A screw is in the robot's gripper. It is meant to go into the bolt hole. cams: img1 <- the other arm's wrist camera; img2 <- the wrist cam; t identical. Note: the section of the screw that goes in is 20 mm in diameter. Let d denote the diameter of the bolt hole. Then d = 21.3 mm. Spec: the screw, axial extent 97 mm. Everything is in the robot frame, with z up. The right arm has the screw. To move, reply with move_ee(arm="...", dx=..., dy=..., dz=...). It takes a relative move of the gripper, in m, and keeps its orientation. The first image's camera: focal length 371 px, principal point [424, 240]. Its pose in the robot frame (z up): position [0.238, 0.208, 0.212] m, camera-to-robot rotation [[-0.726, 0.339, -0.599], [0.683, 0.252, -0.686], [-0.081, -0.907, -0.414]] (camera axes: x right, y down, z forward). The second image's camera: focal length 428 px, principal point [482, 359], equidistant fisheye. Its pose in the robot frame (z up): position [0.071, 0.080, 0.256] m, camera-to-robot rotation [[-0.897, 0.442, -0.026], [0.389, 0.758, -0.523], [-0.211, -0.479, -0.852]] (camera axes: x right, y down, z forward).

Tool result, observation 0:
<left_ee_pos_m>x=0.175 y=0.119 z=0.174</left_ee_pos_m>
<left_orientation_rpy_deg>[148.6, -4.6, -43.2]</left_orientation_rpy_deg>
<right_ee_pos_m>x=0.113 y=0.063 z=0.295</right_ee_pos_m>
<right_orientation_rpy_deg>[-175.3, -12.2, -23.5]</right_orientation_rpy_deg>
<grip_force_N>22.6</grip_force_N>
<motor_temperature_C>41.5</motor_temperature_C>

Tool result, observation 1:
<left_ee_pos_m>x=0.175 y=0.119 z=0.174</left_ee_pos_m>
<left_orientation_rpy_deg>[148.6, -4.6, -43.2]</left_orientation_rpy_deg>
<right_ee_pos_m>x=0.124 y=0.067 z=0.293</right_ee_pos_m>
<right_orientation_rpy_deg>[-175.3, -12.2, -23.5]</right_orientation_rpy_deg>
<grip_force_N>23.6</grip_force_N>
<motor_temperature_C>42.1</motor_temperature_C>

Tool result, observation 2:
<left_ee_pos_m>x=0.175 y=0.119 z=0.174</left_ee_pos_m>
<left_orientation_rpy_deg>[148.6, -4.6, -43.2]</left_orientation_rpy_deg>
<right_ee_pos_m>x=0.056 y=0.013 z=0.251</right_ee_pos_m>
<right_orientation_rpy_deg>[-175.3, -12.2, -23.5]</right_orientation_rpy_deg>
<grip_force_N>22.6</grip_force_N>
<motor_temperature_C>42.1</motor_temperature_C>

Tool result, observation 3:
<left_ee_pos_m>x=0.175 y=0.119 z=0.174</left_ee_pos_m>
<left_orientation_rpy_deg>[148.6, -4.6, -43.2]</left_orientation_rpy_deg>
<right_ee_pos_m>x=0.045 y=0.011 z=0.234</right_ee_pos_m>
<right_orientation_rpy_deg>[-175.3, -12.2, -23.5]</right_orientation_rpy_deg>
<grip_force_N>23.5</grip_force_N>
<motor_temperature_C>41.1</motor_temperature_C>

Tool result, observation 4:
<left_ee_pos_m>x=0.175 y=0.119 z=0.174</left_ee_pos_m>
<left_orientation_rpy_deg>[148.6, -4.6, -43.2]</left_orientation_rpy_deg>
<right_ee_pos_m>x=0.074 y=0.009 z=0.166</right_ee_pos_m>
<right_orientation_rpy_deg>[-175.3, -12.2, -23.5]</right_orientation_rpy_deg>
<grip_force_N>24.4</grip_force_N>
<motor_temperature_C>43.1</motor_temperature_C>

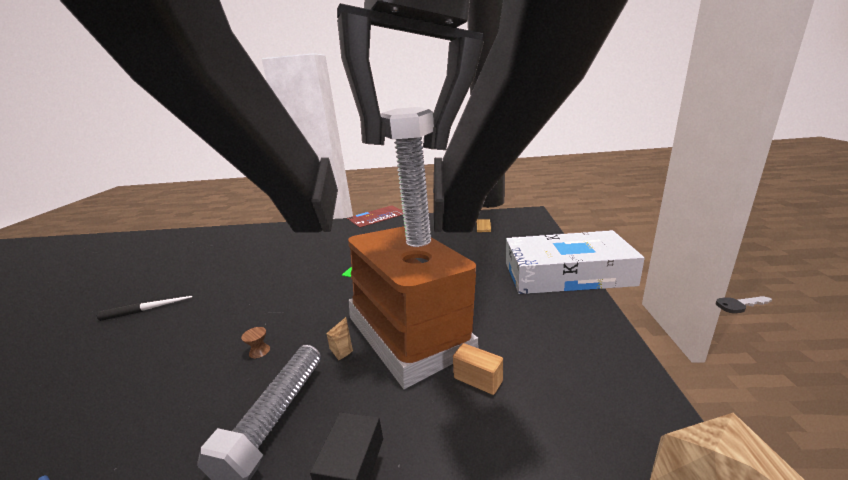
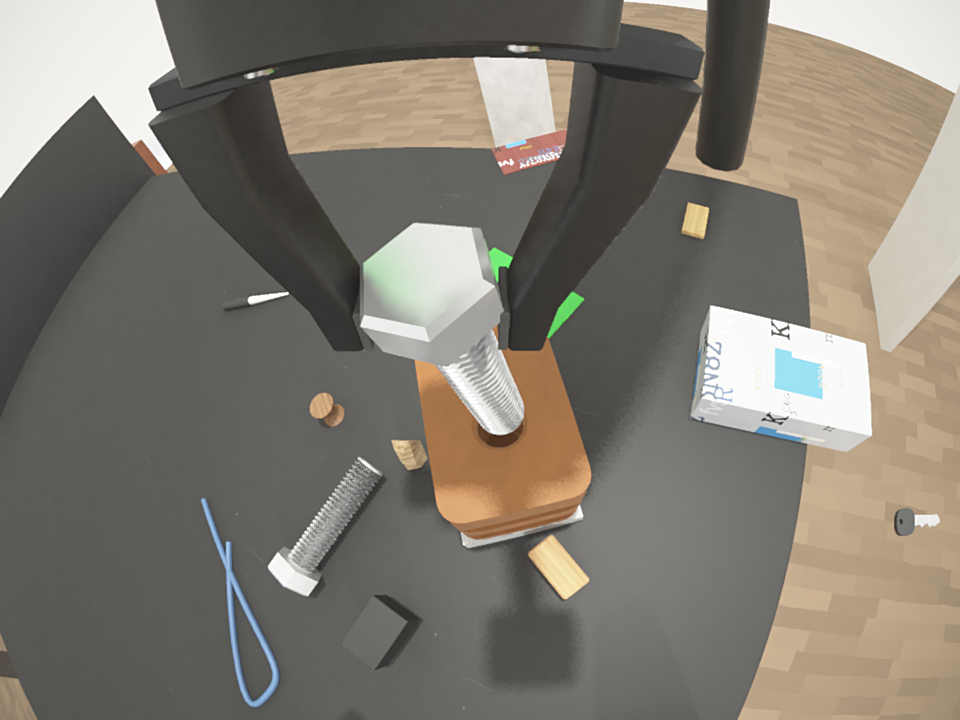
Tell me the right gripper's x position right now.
0.074 m

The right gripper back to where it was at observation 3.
move_ee(arm="right", dx=-0.029, dy=0.002, dz=0.068)

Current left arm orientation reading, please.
[148.6, -4.6, -43.2]

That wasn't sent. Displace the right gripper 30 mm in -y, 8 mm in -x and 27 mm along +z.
move_ee(arm="right", dx=-0.008, dy=-0.030, dz=0.027)
